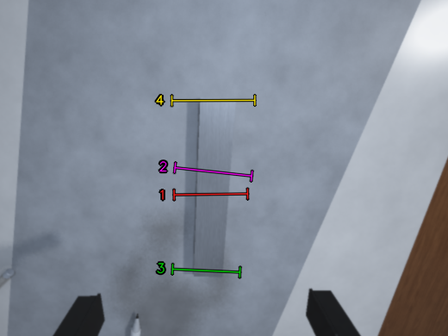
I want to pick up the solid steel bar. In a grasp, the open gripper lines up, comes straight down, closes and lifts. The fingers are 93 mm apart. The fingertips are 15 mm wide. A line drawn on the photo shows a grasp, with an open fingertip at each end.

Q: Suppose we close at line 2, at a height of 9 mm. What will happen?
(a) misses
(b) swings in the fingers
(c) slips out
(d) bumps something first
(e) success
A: b
